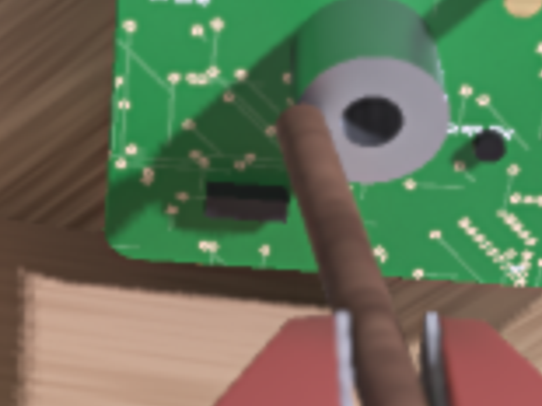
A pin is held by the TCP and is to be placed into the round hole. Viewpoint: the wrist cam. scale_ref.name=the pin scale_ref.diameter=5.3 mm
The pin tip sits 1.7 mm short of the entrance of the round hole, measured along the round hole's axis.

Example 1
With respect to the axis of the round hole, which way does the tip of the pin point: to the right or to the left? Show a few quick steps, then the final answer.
Tip at x=300, y=125
30 mm back along its center line: x=365, y=319
If it were straight, that would be at x=313, y=332
The difference has a component of 52.5 px to the right
At about 11.67 px/mm, that's 52.5 / 11.67 = 4.5 mm
Its tail end leans asin(4.5 / 30) = 9° that way, so its tip points to the left
Answer: Left
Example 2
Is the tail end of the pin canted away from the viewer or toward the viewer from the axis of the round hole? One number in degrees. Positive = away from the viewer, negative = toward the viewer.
-1
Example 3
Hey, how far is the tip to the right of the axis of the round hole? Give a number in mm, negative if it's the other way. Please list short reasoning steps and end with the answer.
Tip at x=300, y=125, round hole at x=371, y=121
Gap along the axis ≈ 1.7 mm
Pushed straight in, it lands at x=299, y=116
Its miss has a component of 71.0 px to the left
Scale that way ≈ 9.66 px/mm
Offset = 71.0 / 9.66 = 7.3 mm
Answer: -7.3
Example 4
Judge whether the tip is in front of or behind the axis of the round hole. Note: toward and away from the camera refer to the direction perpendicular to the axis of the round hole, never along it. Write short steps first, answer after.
Tip at x=300, y=125, round hole at x=371, y=121
Gap along the axis ≈ 1.7 mm
Pushed straight in, it lands at x=299, y=116
Its miss has a component of 12.6 px toward the viewer
Scale that way ≈ 7.78 px/mm
Offset = 12.6 / 7.78 = 1.6 mm
Answer: In front
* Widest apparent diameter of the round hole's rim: 64 px
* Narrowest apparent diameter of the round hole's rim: 51 px
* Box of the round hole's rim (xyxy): [339, 95, 403, 147]
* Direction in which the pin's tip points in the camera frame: [-0.13, -0.51, 0.85]
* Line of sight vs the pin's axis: 36°
